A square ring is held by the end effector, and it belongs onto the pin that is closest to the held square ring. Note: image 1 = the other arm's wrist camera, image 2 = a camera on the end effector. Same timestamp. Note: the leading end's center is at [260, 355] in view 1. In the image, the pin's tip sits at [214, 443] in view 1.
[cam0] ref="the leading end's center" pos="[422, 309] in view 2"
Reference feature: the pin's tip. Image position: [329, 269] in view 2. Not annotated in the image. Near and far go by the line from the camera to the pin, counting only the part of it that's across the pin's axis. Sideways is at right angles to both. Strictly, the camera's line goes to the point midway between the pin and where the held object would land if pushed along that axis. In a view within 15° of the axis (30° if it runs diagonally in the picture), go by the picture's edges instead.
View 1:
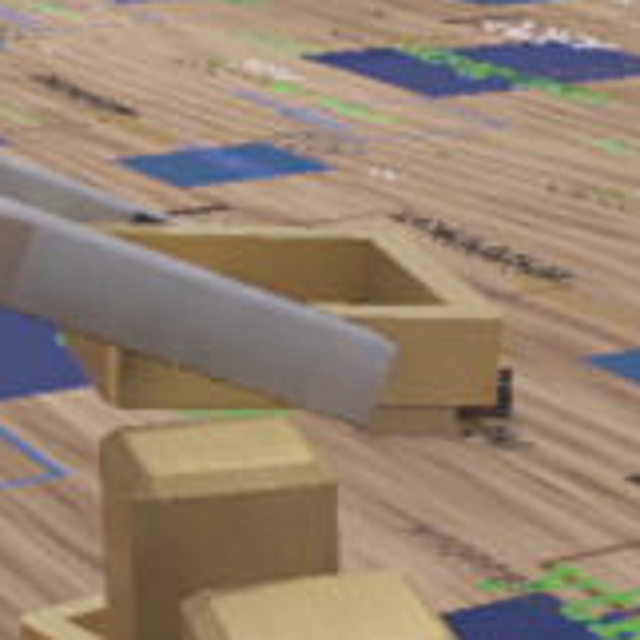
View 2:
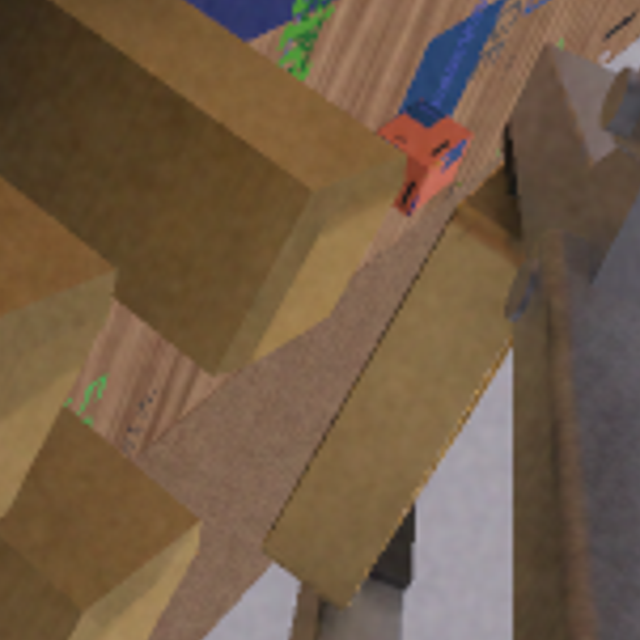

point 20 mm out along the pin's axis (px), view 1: [208, 269]
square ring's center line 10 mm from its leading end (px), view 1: [266, 268]
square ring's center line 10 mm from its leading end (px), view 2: [499, 361]
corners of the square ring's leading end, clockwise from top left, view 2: [455, 205], [559, 108], [399, 381], [252, 558]
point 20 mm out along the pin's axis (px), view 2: [481, 382]
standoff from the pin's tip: 9.8 mm
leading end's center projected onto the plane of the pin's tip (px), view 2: [352, 257]
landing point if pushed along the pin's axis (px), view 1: [263, 439]

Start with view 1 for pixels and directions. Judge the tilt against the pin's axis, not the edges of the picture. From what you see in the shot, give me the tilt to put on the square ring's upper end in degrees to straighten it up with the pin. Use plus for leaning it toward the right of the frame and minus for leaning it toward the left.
-5°

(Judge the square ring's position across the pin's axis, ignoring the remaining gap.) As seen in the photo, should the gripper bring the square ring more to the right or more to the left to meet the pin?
It should bring it more to the left.

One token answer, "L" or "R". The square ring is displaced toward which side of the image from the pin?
R

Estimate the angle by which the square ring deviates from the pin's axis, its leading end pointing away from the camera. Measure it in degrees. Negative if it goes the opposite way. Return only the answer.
-1

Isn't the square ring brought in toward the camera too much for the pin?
No

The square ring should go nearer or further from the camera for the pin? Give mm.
Nearer, 1.0 mm.

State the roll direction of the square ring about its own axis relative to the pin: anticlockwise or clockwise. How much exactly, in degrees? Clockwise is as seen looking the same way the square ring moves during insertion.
anticlockwise, 2°

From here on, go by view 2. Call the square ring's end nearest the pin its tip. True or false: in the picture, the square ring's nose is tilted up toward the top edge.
False

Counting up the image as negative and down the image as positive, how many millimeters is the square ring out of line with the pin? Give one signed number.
-2.5 mm

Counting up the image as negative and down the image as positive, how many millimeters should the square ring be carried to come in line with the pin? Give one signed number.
+2.5 mm
